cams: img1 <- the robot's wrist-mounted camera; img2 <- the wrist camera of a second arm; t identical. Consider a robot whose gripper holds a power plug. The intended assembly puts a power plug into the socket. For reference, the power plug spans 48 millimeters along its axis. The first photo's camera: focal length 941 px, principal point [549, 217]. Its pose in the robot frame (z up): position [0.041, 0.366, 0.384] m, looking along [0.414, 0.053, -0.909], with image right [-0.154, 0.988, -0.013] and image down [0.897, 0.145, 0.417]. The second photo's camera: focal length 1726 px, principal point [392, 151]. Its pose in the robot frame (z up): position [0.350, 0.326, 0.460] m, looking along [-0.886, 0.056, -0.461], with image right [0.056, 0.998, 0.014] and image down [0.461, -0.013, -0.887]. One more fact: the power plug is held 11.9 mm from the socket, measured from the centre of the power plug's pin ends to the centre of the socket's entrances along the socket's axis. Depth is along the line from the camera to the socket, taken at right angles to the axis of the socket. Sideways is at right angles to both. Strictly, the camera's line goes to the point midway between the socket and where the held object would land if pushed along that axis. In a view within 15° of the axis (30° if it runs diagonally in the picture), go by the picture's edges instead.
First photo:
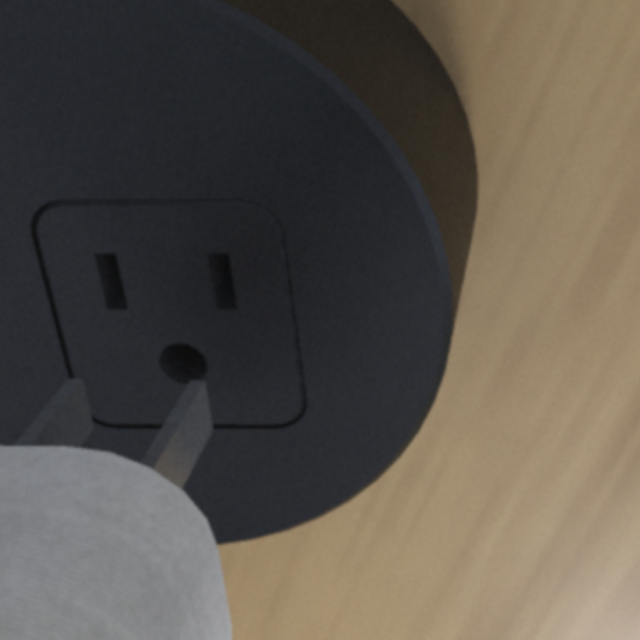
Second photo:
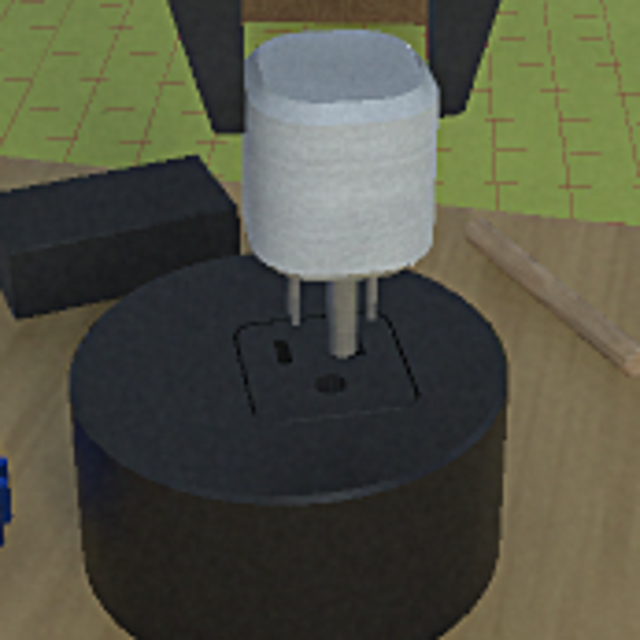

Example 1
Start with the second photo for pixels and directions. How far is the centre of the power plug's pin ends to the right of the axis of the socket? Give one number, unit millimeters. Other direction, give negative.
2.0

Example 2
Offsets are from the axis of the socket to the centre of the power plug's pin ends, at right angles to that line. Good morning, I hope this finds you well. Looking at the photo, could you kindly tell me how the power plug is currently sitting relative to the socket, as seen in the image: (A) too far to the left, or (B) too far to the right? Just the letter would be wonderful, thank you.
B

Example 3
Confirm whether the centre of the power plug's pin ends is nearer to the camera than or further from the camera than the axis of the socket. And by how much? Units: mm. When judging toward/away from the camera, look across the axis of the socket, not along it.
Nearer, 7.7 mm

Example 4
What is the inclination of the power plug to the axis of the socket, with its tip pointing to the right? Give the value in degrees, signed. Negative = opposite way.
-1
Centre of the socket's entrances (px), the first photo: [174, 321]
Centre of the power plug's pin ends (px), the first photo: [150, 441]
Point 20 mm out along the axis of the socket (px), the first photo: [97, 427]
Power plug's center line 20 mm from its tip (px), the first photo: [63, 584]
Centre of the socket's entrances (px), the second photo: [324, 364]
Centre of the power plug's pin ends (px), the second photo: [335, 331]
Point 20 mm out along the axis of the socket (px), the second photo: [323, 264]
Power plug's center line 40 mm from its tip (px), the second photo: [338, 112]
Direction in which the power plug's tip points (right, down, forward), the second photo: [-0.02, 0.89, 0.46]
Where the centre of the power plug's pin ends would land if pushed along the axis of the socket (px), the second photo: [335, 390]
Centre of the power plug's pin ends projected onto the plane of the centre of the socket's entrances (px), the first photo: [190, 378]

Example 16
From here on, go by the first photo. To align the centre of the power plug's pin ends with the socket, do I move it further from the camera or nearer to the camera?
Nearer

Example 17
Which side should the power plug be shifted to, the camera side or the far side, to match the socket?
The camera side, 6.1 mm.
